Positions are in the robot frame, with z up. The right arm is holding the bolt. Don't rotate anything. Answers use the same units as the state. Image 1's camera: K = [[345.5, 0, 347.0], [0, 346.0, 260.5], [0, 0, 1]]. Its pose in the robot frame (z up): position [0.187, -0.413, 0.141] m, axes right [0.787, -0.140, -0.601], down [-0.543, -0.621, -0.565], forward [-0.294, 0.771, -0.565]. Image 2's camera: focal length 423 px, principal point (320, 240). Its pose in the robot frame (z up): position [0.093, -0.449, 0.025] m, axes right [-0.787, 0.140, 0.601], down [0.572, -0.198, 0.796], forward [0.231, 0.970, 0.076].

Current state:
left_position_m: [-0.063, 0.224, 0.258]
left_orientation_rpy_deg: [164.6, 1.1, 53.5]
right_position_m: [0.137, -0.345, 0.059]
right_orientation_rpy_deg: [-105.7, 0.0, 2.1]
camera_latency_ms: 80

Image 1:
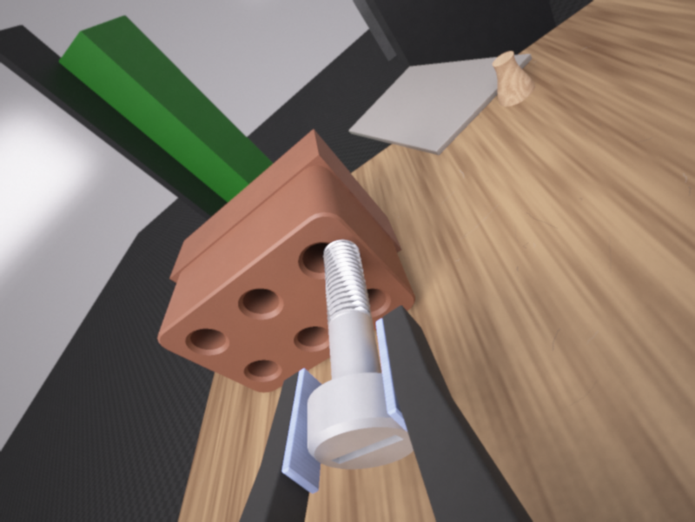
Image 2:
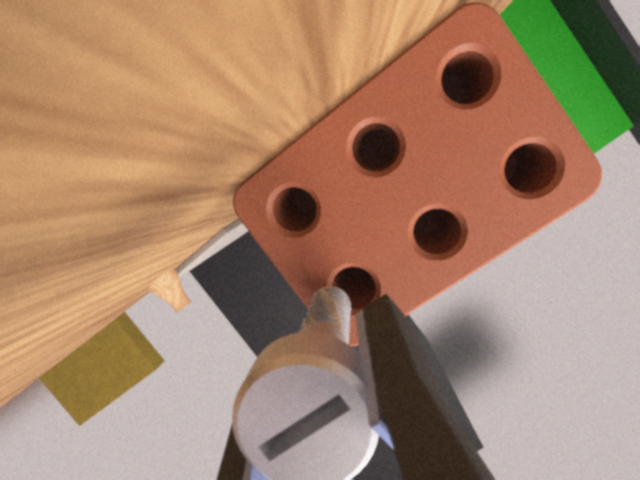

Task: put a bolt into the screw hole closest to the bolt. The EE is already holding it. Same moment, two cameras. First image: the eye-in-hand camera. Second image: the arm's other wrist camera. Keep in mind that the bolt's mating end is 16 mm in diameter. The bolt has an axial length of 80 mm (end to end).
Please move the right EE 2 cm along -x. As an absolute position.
[0.117, -0.345, 0.059]
